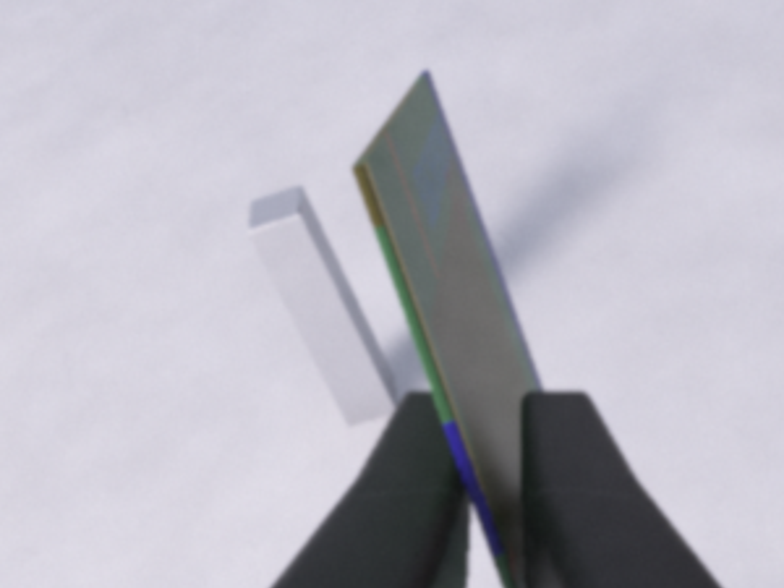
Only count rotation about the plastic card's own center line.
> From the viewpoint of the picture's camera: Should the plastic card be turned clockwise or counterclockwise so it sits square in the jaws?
clockwise
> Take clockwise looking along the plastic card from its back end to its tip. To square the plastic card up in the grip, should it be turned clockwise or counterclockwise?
clockwise
